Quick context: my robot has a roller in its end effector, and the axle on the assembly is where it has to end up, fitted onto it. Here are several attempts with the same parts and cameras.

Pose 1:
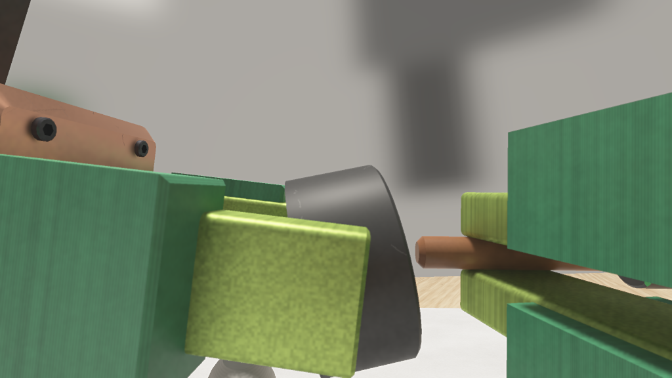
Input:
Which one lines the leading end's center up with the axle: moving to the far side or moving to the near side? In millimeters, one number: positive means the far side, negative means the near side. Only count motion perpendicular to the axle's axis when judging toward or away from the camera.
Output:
3.9

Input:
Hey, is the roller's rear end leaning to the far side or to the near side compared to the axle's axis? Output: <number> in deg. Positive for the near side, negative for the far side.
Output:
3

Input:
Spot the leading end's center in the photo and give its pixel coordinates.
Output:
[389, 256]

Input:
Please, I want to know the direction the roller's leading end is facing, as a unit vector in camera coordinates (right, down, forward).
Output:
[0.98, -0.19, 0.07]

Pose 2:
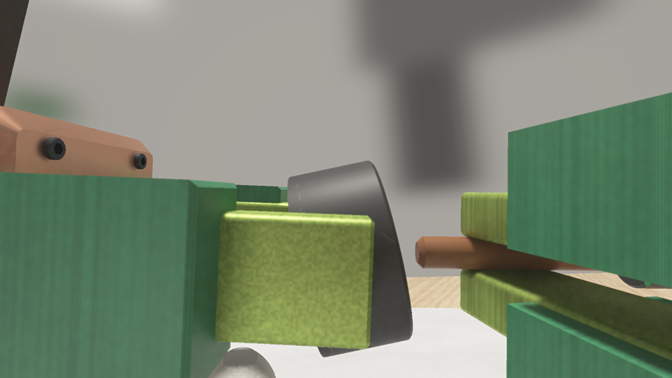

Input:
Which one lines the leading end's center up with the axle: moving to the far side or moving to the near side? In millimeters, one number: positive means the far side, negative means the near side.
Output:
-1.9

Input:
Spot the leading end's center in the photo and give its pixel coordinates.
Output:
[388, 246]

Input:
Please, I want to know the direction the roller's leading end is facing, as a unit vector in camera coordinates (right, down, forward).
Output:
[0.98, -0.21, 0.00]

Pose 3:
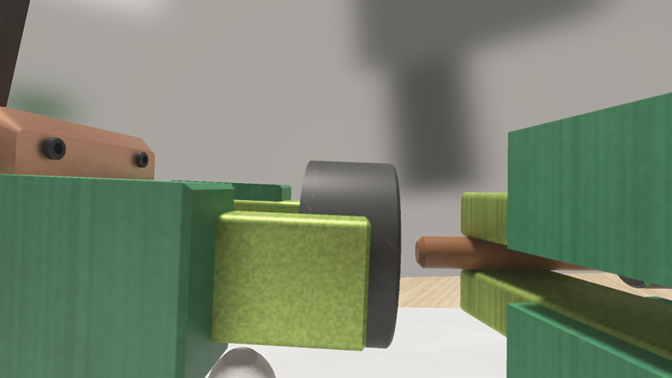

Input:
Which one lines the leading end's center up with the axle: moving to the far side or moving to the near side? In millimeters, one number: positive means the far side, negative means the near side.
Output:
-1.4

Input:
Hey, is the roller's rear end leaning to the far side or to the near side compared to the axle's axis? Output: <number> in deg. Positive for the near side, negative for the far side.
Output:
-1

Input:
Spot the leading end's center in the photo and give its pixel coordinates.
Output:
[389, 252]

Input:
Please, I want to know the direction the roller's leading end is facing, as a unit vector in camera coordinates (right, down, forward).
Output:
[1.00, 0.04, -0.04]
